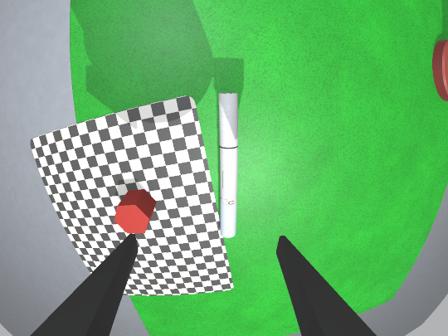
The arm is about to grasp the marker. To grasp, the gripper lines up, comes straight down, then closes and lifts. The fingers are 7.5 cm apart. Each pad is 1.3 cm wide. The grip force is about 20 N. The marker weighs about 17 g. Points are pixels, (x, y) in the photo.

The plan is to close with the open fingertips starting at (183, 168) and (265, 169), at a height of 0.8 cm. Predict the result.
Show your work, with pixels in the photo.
Way in: clear.
The fingers overlap it by 0.8 cm from their tips.
Width at the pads: 1.5 cm
Once gripped, the pads press on it about 5° from head-on.
Weight: about 17 g
Center of mass: (228, 172), 0.3 cm horizontally from the middle of where it's gripped
The pads can hold that.
Answer: It's held firmly, and lifts cleanly.
